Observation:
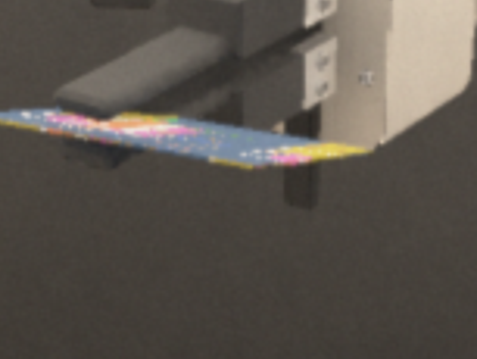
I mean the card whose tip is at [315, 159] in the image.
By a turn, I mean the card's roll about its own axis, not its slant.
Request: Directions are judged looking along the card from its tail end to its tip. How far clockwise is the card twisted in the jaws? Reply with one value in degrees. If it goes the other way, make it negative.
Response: -17

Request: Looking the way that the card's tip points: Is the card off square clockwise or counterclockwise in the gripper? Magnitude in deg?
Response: Counterclockwise, 17 degrees

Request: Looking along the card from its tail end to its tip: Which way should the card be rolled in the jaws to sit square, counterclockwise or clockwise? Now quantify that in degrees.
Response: Clockwise, 17 degrees
